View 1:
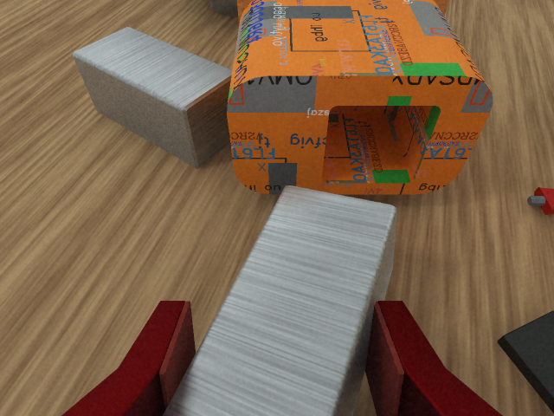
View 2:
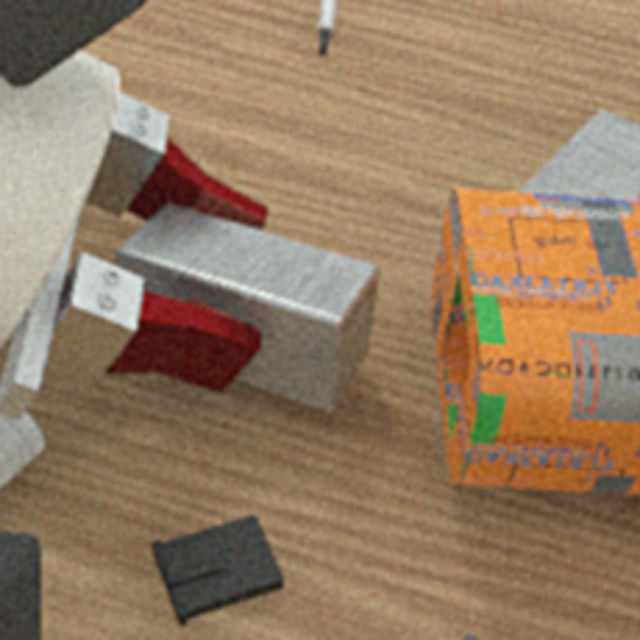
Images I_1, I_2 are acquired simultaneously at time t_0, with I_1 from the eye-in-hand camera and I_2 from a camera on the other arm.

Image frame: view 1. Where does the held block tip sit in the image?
[341, 227]
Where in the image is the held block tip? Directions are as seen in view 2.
[356, 339]
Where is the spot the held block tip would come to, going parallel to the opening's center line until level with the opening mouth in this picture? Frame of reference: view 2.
[445, 344]
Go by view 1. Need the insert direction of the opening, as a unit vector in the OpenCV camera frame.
[0.00, -0.76, 0.65]
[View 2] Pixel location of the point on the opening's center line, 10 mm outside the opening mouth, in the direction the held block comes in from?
[414, 353]
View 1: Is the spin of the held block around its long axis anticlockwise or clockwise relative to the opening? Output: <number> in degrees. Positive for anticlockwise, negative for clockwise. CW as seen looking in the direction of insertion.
+10
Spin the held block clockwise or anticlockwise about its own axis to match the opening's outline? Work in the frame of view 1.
clockwise
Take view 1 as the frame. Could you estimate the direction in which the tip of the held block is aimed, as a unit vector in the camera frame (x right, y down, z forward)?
[0.39, -0.73, 0.56]
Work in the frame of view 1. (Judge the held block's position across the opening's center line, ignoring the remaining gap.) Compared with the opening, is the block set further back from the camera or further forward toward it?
Further back
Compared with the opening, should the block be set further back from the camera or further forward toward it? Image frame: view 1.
Further forward
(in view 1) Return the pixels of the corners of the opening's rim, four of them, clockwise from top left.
[330, 105], [442, 105], [413, 183], [320, 183]
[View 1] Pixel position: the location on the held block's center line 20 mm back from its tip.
[317, 289]
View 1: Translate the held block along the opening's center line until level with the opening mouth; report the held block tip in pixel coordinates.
[334, 168]
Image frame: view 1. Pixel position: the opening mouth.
[375, 148]
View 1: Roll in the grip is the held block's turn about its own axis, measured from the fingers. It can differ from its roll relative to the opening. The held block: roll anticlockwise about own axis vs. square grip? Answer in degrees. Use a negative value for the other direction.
+11
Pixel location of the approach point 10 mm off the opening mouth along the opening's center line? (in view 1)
[381, 171]
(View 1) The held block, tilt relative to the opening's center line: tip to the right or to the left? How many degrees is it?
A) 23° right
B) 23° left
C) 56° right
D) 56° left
A
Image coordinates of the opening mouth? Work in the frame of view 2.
[454, 355]
